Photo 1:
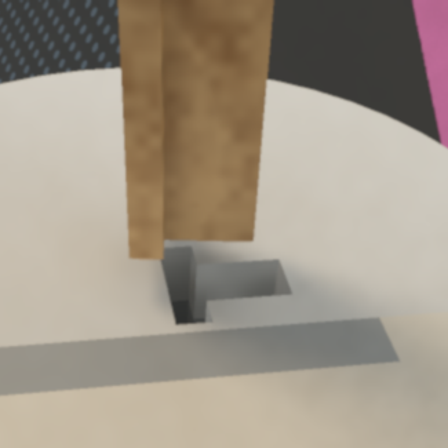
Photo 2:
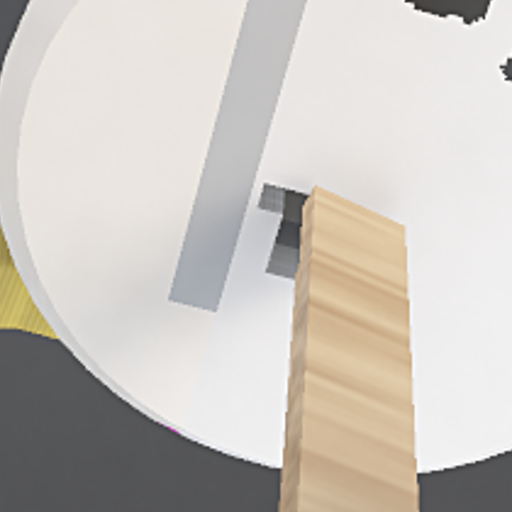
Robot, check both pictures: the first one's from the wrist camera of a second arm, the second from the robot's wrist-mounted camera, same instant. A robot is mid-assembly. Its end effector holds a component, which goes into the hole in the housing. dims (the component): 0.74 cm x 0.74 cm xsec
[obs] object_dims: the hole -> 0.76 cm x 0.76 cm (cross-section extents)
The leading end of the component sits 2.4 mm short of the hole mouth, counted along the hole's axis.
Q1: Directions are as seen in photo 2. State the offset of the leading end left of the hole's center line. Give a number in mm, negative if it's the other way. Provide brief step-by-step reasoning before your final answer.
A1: Leading end at [337, 242], hole at [300, 237]
Gap along the axis ≈ 2.4 mm
Pushed straight in, it lands at [338, 226]
Its miss has a component of 37.2 px right
Scale that way ≈ 13.25 px/mm
Offset = 37.2 / 13.25 = 2.8 mm
Answer: -2.8

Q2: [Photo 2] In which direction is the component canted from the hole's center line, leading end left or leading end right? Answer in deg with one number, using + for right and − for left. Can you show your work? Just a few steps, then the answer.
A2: Leading end at [337, 242]
20 mm back along its center line: [333, 401]
If it were straight, that would be at [331, 408]
The difference has a component of 1.9 px right
At about 15.73 px/mm, that's 1.9 / 15.73 = 0.1 mm
Its tail end leans asin(0.1 / 20) = 0° that way
Answer: 0

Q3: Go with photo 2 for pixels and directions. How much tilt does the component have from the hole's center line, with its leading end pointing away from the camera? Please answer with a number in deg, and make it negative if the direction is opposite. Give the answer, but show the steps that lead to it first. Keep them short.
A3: If it were straight, the component would be seen about 32° from end-on
It's seen about 30° from end-on
Its tail end leans 32 - 30 = 2° closer to the camera, so its leading end points farther from the camera
Answer: 2

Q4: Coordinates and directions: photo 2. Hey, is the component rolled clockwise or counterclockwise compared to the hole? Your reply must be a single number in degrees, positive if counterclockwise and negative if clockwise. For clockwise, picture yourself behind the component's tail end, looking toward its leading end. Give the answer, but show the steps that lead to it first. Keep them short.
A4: Across its leading end, its midline runs from [292, 222] to [382, 262]
Matched to the hole, that would run from [289, 230] to [385, 254]
So it's rolled about 11° clockwise
Answer: -11

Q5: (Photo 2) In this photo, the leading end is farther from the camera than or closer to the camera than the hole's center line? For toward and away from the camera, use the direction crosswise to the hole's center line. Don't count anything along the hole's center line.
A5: closer

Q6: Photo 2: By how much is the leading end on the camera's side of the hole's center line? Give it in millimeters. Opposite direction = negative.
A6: 1.2
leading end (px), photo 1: [193, 227]
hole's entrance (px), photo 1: [226, 280]
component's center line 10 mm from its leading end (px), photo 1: [196, 71]
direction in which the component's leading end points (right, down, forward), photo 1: [-0.01, 0.68, 0.73]
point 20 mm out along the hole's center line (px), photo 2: [288, 398]
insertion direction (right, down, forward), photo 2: [0.01, -0.59, 0.81]
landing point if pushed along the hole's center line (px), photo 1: [191, 258]

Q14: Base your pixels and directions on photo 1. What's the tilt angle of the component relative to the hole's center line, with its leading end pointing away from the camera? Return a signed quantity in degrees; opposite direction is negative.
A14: 0
